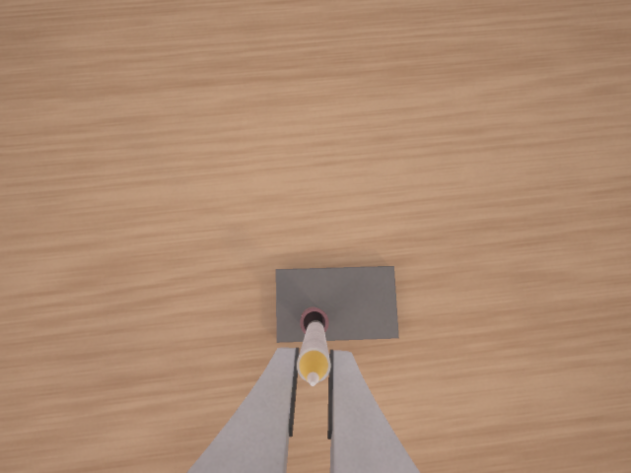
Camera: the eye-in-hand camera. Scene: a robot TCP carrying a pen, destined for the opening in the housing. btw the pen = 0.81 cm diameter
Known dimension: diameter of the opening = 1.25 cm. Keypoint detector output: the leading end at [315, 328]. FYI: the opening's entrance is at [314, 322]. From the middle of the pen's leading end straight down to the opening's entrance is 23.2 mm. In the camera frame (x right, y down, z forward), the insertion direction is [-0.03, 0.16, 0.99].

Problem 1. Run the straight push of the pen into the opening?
Yes. It's lined up and straight, so slide it straight in.
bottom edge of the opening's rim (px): [314, 334]
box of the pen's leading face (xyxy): [309, 322, 321, 334]
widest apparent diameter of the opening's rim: 23 px
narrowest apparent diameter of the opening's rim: 22 px
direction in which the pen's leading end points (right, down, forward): [0.01, 0.14, 0.99]
